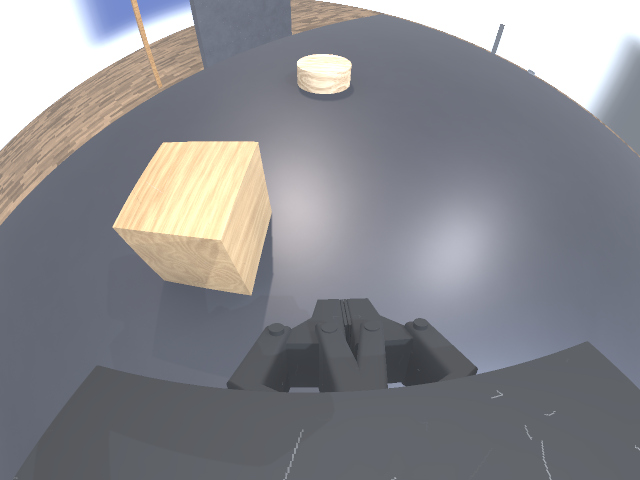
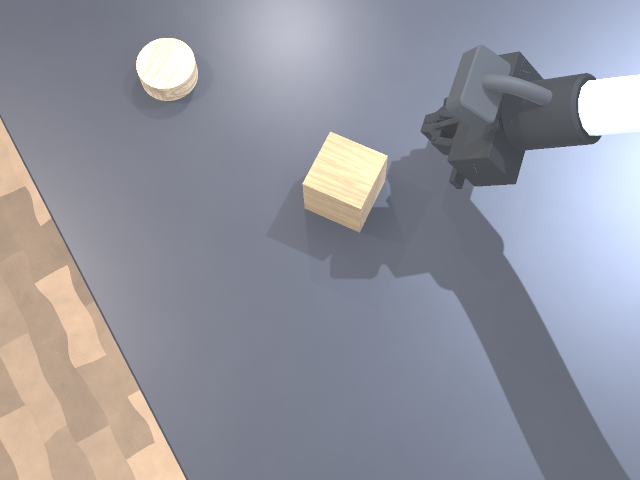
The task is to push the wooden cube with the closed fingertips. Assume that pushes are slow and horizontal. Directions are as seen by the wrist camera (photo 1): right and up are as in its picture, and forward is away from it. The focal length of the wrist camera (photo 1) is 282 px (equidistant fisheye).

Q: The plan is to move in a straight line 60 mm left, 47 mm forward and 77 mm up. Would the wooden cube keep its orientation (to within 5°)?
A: No

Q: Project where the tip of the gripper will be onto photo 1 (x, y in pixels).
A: (229, 156)

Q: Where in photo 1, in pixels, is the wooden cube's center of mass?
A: (203, 217)

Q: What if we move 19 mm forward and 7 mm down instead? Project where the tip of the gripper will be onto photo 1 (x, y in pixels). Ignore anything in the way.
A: (338, 323)

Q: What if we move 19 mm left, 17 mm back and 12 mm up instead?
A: (284, 299)

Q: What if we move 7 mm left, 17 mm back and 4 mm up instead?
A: (324, 323)

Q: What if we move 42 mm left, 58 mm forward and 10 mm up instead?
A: (262, 274)

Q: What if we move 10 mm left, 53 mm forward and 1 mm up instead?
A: (317, 292)

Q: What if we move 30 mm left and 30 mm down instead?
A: (267, 387)

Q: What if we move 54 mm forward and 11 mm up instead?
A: (334, 274)
